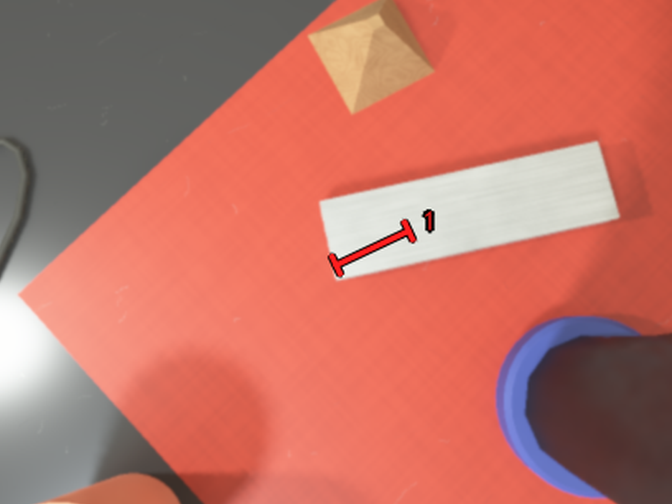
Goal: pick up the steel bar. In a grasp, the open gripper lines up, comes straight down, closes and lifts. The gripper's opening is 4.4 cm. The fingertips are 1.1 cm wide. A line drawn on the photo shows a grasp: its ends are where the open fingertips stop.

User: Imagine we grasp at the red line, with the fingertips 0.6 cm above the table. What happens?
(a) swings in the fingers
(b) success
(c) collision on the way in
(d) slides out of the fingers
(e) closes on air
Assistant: c
